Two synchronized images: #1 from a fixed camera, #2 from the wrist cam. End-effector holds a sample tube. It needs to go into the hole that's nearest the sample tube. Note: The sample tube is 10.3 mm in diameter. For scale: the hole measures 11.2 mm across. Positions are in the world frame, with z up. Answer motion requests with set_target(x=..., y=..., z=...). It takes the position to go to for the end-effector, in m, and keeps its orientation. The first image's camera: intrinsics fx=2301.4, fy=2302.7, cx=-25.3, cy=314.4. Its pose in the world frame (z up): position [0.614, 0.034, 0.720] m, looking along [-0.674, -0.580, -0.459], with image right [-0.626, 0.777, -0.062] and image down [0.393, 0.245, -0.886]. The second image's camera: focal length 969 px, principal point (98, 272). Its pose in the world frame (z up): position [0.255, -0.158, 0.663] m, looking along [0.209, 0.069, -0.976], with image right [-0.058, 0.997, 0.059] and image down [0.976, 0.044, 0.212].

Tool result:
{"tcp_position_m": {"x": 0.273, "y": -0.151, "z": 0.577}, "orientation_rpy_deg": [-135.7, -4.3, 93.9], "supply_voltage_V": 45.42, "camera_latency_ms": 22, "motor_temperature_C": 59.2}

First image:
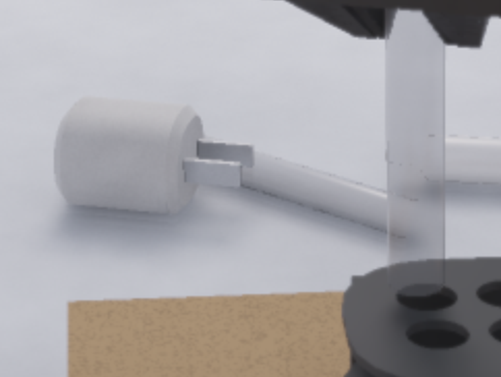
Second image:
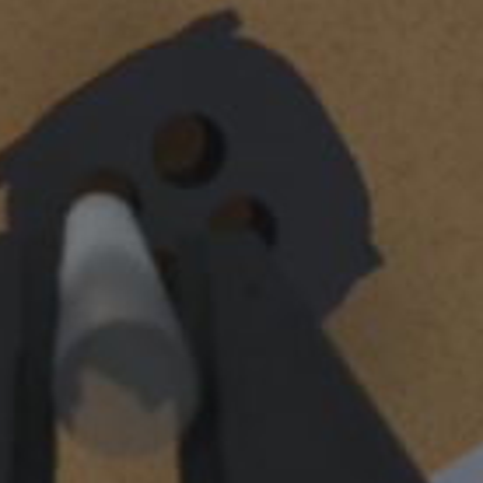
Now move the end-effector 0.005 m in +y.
set_target(x=0.273, y=-0.146, z=0.577)
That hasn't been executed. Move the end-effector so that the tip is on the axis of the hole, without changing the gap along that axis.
set_target(x=0.270, y=-0.150, z=0.577)
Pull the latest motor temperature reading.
59.2 C
